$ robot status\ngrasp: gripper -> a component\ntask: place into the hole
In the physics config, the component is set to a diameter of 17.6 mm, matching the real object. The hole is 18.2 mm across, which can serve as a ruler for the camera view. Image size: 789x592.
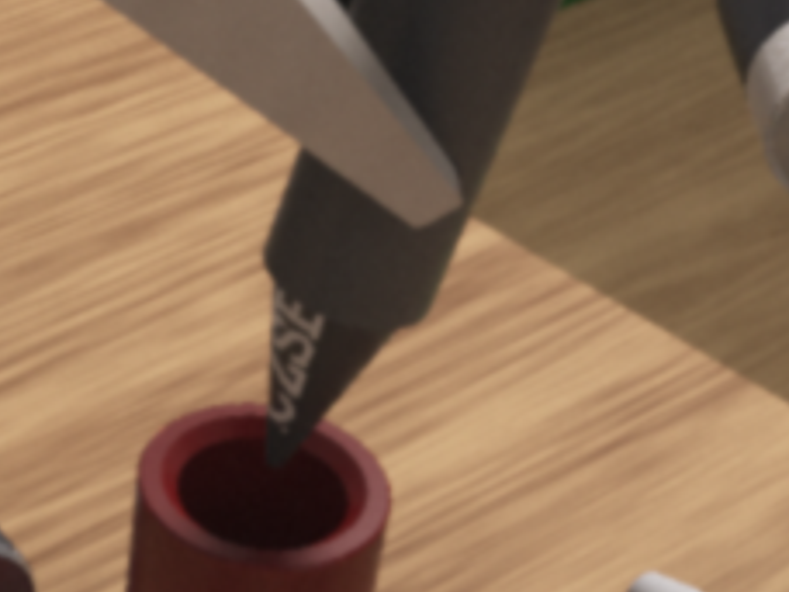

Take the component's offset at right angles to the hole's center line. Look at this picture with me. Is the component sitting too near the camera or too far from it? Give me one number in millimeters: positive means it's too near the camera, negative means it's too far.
-1.6 mm

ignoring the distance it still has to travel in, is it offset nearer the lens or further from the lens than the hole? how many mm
further from the lens, 1.6 mm

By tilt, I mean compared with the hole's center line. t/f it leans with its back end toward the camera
false

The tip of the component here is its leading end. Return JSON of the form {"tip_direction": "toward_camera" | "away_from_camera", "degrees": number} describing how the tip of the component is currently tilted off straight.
{"tip_direction": "toward_camera", "degrees": 2}

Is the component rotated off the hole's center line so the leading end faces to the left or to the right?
left

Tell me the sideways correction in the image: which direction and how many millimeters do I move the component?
Left, 0.8 mm

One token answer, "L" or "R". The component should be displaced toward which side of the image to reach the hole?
L
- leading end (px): [274, 462]
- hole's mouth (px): [264, 480]
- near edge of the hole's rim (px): [255, 537]
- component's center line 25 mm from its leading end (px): [347, 274]
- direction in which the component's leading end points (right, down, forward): [-0.21, 0.80, 0.56]
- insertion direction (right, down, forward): [-0.03, 0.82, 0.57]
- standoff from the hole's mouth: 0.0012 m
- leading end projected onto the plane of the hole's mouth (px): [272, 471]
